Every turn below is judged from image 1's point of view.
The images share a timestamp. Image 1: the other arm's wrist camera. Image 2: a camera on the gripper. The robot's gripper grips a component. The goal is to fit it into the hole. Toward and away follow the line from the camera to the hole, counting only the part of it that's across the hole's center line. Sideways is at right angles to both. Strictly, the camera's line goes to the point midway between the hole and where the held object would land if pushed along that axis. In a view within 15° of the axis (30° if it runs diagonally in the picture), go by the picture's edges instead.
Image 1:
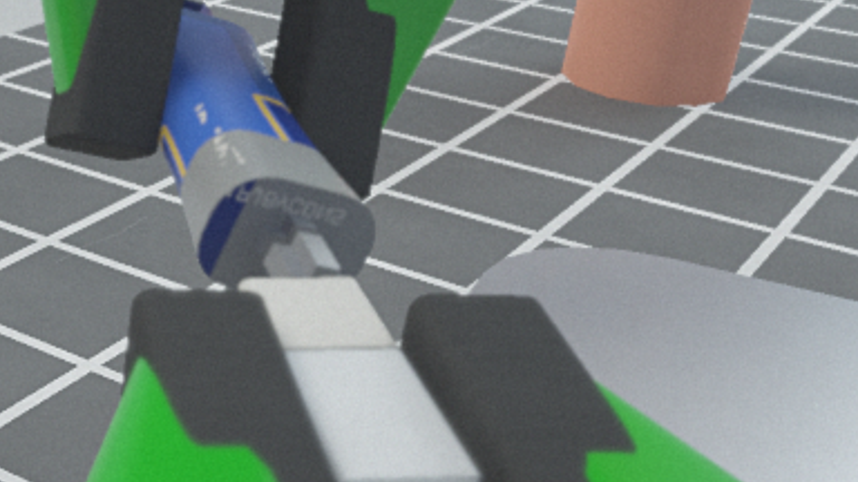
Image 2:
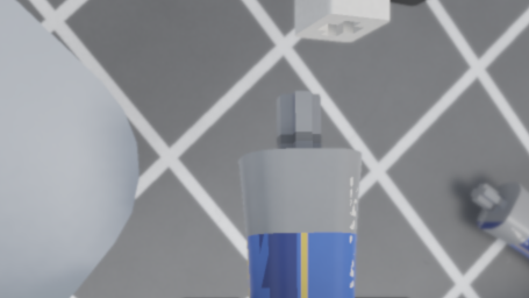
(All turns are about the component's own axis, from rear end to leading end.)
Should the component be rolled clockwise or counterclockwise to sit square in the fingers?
Counterclockwise
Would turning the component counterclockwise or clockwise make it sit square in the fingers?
Counterclockwise
